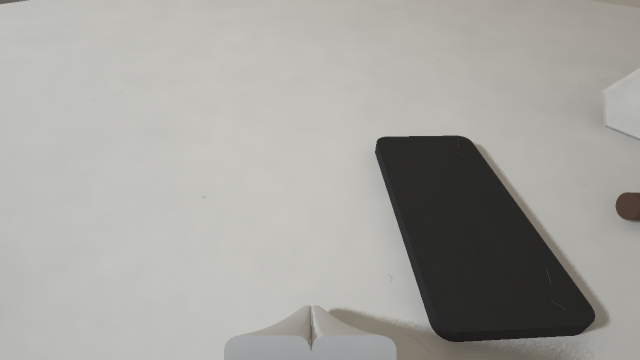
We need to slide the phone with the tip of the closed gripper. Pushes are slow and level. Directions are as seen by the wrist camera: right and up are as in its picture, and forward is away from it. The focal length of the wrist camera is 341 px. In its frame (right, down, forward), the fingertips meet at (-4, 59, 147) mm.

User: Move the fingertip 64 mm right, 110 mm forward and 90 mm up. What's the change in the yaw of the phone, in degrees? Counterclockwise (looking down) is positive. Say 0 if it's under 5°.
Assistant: -16

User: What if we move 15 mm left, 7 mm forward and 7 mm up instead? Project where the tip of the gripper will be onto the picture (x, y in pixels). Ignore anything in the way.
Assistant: (278, 296)

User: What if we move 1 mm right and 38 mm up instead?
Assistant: (313, 230)
